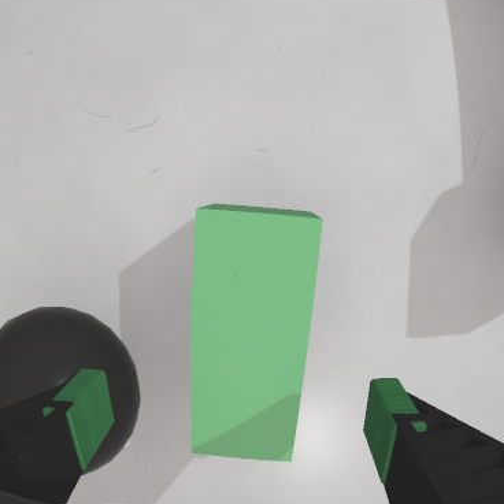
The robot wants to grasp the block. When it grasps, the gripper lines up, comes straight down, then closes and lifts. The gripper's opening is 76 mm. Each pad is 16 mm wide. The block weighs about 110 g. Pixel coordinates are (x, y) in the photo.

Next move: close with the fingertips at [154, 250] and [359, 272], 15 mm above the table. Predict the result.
It's held firmly, and lifts cleanly.
